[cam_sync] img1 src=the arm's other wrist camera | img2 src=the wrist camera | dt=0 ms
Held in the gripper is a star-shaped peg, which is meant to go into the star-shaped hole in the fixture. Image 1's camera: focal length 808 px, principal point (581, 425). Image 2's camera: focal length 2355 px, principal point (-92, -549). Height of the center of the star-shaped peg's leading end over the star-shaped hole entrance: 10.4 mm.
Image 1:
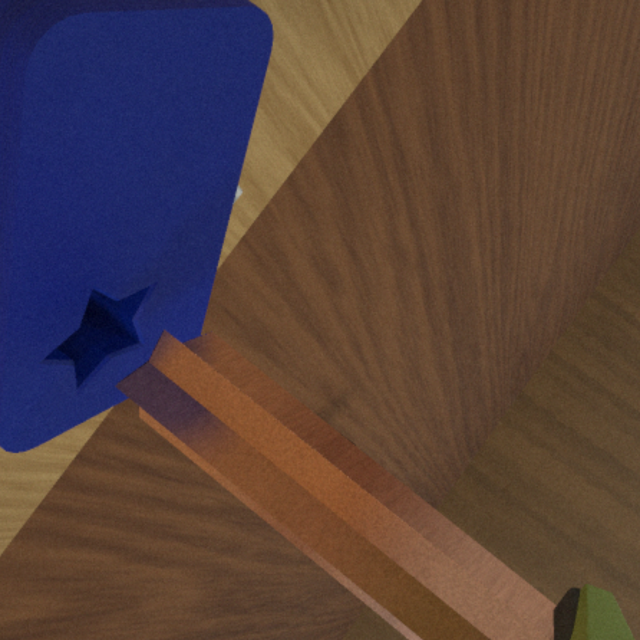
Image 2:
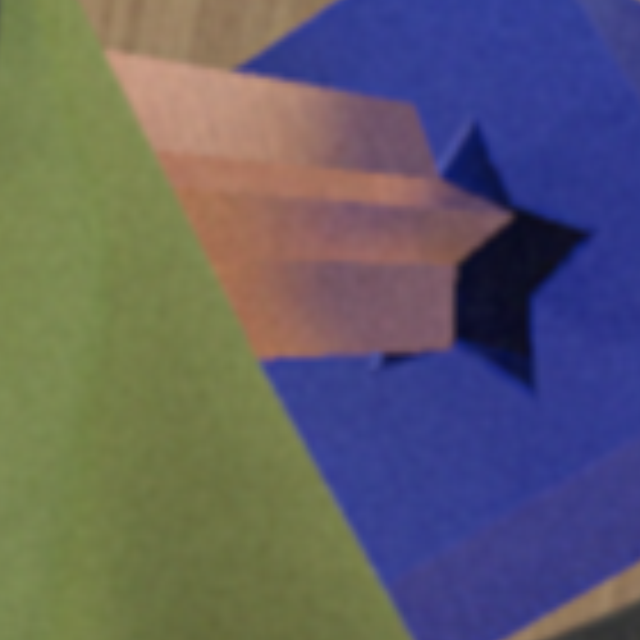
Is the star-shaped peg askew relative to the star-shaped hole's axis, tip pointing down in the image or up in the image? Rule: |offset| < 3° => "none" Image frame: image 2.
up
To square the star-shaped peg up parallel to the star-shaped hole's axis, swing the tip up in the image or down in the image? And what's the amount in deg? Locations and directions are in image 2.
4.9° down
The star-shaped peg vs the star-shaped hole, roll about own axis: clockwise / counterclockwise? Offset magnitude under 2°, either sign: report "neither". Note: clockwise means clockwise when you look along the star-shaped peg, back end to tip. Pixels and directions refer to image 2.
clockwise
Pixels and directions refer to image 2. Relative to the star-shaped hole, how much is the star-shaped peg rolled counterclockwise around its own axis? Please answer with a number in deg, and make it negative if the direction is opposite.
-5.5
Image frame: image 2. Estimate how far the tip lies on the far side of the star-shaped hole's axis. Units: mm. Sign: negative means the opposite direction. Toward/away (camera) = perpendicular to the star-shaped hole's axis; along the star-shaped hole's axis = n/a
1
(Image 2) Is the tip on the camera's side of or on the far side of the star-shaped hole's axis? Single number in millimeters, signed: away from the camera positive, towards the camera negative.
1
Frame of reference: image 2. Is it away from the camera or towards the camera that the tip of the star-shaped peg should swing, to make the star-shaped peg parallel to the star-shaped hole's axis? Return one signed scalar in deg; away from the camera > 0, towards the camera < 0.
-3.4
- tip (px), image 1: (164, 367)
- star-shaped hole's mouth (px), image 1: (105, 334)
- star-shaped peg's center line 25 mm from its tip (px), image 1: (279, 460)
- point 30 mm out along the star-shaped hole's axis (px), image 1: (256, 440)
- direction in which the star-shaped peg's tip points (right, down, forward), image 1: [-0.79, -0.60, 0.12]
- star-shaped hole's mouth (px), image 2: (461, 260)
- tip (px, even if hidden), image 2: (399, 228)
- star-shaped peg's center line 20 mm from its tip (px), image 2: (293, 222)
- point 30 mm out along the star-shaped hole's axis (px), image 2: (295, 211)
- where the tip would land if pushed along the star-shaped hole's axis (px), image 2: (452, 245)
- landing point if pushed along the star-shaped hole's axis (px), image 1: (112, 331)
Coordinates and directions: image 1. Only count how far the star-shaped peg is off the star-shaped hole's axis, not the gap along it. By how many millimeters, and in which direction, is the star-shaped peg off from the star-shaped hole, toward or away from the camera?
1 mm away from the camera
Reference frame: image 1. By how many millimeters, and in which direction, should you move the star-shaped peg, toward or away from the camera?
1 mm toward the camera
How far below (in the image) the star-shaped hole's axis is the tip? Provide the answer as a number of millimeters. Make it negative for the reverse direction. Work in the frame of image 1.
-1
